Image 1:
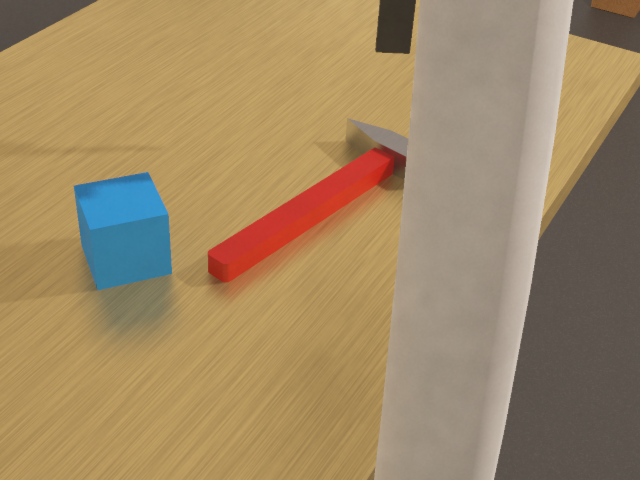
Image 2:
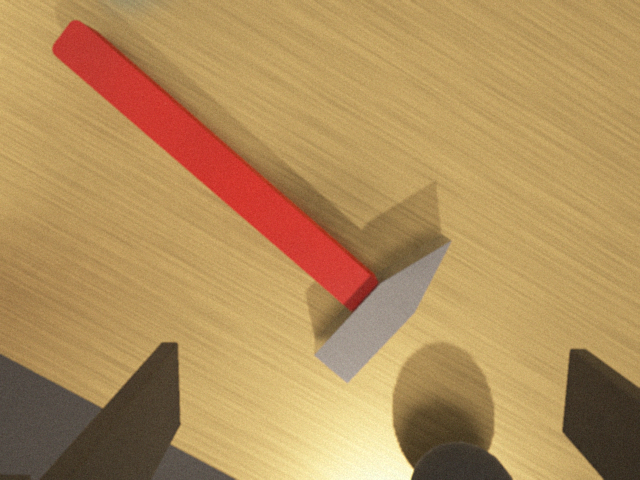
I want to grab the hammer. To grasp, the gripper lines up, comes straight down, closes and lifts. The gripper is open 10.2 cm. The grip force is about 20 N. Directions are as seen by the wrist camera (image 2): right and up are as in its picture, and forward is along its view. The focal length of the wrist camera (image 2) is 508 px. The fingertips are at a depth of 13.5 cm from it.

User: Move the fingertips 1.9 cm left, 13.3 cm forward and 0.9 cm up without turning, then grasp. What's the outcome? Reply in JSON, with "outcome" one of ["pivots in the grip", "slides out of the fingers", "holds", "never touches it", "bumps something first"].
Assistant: {"outcome": "bumps something first"}

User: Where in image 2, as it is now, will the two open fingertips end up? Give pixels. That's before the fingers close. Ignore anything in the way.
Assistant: (213, 294) and (406, 297)

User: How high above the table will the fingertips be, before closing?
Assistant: 0.5 cm
